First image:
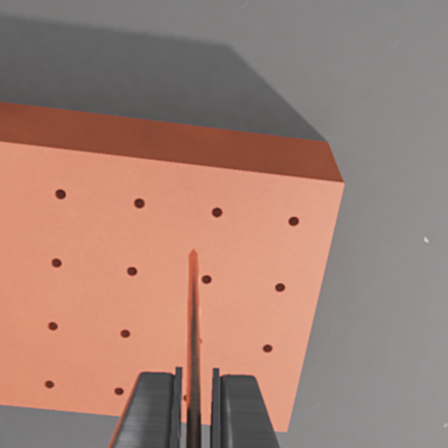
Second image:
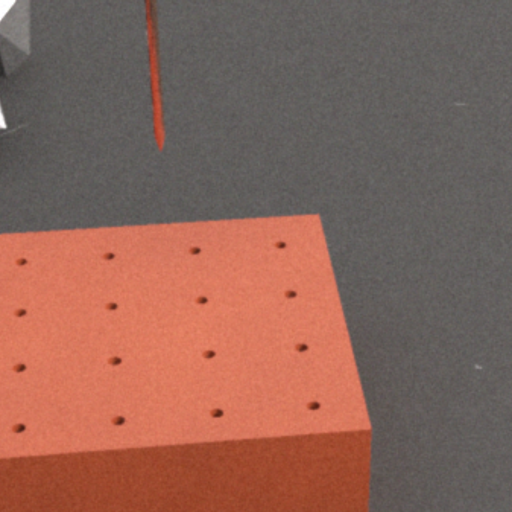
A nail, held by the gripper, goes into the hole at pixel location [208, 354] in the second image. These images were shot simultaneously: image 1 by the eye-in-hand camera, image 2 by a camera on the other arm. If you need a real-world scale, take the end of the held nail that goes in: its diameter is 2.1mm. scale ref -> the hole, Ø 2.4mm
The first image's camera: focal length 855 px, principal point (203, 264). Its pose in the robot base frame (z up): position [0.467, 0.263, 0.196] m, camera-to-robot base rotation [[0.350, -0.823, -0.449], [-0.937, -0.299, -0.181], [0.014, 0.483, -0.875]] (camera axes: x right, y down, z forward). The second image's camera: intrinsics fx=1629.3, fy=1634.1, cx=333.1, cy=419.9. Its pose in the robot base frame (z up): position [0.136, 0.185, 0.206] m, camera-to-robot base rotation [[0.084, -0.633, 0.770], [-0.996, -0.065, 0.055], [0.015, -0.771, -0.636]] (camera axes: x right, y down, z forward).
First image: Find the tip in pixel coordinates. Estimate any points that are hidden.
(193, 249)
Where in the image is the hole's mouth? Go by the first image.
(196, 341)
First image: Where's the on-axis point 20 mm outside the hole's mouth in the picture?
(197, 394)
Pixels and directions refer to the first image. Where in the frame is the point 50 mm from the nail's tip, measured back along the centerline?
(193, 412)
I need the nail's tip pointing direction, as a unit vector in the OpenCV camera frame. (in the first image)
[-0.01, -0.46, 0.89]
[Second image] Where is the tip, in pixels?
(160, 151)
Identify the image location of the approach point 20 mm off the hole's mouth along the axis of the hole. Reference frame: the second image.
(204, 259)
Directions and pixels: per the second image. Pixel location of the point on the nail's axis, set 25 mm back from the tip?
(152, 23)
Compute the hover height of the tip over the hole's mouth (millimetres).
21.2 mm
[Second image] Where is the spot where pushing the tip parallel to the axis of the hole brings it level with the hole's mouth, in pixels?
(166, 247)
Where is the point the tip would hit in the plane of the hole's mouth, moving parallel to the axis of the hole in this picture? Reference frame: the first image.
(193, 202)
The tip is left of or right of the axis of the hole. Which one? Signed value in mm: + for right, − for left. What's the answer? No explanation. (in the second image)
-6.7
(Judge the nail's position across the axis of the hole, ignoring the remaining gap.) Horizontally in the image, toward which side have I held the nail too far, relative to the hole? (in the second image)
The left.
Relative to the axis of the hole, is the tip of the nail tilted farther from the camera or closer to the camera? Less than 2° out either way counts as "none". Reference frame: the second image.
none
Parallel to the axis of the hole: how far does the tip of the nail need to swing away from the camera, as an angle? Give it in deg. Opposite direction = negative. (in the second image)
1
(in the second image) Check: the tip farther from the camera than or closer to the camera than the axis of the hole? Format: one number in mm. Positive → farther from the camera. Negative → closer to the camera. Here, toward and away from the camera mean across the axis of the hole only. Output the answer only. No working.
34.5
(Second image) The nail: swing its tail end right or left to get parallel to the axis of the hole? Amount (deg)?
0°
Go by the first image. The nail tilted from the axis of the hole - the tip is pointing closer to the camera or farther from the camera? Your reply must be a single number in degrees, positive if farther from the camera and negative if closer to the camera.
1
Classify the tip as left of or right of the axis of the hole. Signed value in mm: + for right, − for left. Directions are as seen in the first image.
-0.5
